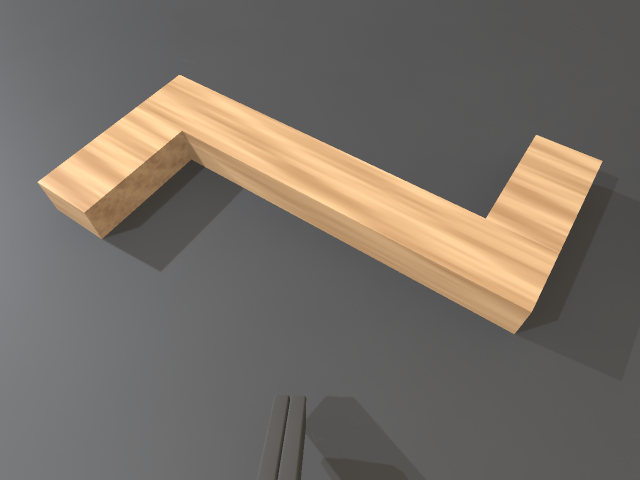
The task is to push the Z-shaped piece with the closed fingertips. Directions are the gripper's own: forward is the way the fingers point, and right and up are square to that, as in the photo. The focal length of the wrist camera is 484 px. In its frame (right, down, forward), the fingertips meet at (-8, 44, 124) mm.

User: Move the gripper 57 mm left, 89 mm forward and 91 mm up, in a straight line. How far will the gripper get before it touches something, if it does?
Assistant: All the way
